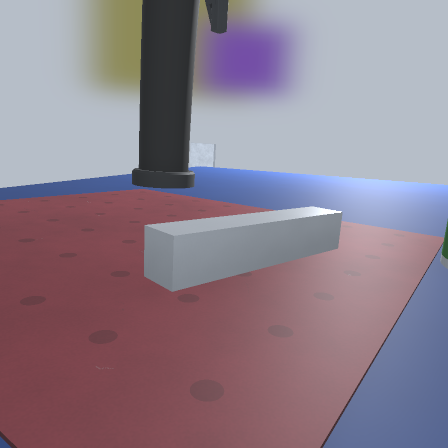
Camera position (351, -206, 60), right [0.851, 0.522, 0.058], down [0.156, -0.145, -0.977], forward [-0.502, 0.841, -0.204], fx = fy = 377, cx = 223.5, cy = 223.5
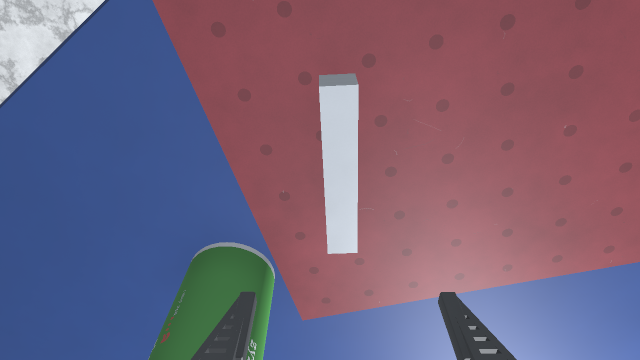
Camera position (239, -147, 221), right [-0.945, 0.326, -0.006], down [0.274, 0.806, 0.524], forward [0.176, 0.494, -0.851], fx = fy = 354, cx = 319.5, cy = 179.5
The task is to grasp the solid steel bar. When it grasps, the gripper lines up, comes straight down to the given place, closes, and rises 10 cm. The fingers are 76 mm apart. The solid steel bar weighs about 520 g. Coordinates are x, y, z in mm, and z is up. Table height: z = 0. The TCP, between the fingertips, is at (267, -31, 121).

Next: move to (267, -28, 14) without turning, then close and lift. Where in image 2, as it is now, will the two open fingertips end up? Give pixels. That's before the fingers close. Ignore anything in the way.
(283, 173) and (395, 173)

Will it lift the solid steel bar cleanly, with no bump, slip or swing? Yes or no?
Yes
